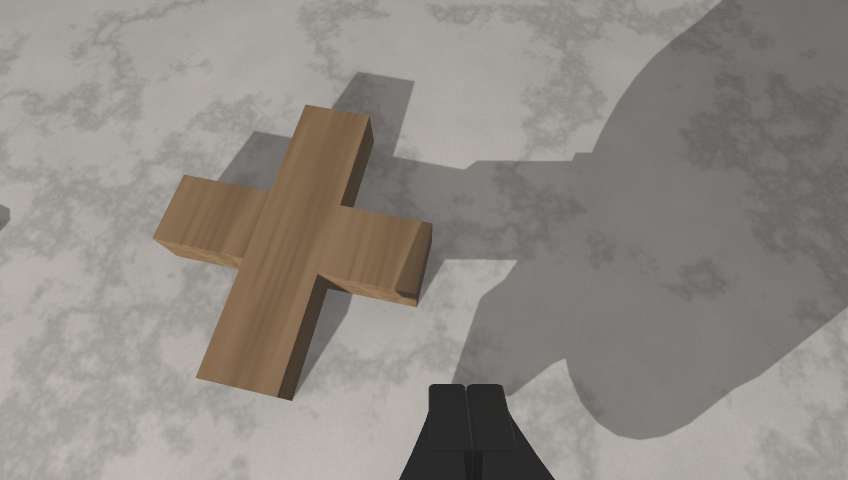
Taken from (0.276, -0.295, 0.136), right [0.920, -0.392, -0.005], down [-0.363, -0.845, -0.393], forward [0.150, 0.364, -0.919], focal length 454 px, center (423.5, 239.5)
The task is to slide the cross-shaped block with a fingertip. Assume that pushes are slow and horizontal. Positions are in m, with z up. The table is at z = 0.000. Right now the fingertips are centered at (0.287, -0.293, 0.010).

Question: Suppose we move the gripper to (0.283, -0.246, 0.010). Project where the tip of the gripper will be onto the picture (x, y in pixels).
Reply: (385, 259)

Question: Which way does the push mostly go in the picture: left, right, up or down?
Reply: up

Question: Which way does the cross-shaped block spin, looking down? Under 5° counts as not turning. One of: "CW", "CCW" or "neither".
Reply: CCW

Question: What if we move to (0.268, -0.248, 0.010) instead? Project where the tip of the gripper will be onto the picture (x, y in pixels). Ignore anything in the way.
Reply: (338, 284)
